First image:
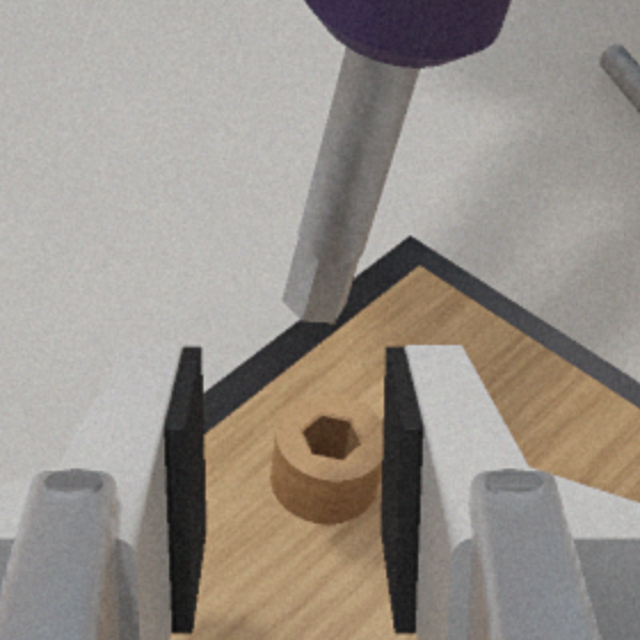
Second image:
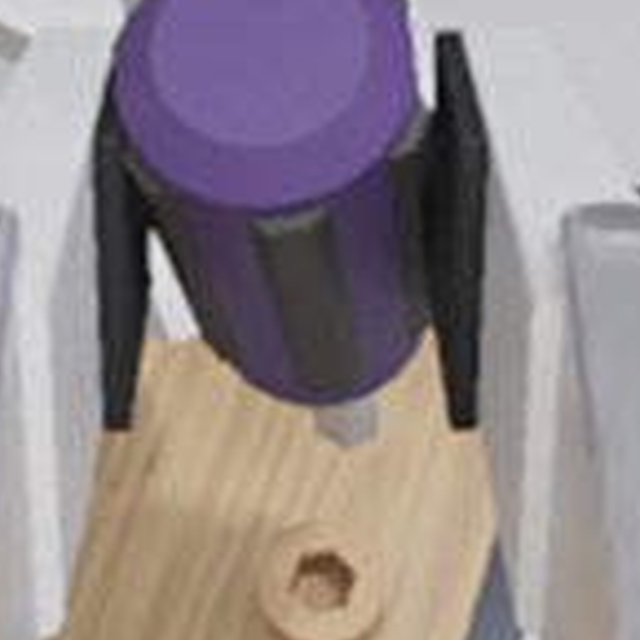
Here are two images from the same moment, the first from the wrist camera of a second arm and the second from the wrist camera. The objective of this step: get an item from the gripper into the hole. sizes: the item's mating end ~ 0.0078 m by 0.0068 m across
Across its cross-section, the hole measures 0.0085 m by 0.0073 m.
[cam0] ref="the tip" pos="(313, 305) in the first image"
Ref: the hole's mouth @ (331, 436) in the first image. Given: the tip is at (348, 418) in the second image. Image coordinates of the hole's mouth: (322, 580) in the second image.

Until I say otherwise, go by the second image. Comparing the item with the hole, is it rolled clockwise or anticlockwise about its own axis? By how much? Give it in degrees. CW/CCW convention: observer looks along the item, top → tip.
Anticlockwise, 19°

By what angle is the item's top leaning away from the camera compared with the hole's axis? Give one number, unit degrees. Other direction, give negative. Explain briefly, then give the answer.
Tip at (348, 418)
50 mm back along its center line: (311, 262)
If it were straight, that would be at (354, 210)
The difference has a component of 50.7 px nearer to the camera
At about 10.26 px/mm, that's 50.7 / 10.26 = 4.9 mm
Its top leans asin(4.9 / 50) = 6° that way, so its tip points further from the camera
So: -6

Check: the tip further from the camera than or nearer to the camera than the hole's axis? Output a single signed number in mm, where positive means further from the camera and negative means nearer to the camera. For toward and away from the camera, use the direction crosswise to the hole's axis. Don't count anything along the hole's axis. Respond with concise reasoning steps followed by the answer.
The second image: tip at (348, 418), hole at (322, 580)
The first image: tip at (313, 305), hole at (331, 436)
Let g be the gap along the axis, d the offset away from the second image's camera, and s the offset to the right in the second image
s ≈ 2.8 mm
In the second image it looks 17.5 mm out along the axis: 0.28 g + 0.96 d - 0.02 s = 17.5
In the first image it looks 15.0 mm out along the axis: 0.64 g - 0.74 d + 0.2 s = 15.0
Solving: g = 32.7 mm, d = 8.8 mm
So: 8.8

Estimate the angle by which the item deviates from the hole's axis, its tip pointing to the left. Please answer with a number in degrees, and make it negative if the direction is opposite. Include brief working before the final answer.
Tip at (348, 418)
50 mm back along its center line: (311, 262)
If it were straight, that would be at (354, 210)
The difference has a component of 42.4 px to the left
At about 11.48 px/mm, that's 42.4 / 11.48 = 3.7 mm
Its top leans asin(3.7 / 50) = 4° that way, so its tip points to the right
So: -4

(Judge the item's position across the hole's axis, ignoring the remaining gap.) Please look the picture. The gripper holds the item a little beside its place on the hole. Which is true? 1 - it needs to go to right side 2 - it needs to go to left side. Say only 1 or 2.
2

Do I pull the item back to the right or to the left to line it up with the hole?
left
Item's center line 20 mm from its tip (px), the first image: (351, 169)
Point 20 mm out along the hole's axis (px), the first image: (349, 339)
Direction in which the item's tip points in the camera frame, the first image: [-0.20, 0.66, 0.73]
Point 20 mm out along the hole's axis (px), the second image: (322, 529)
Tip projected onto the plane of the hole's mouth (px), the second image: (345, 513)
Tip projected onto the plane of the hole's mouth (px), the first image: (288, 471)

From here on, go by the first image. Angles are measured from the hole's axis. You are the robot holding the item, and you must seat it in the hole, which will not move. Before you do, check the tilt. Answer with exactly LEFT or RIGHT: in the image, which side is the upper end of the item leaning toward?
RIGHT

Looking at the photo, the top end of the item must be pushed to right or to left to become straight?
left

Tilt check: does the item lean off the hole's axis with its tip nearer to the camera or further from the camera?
Nearer

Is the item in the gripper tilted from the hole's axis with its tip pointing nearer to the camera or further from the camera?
Nearer
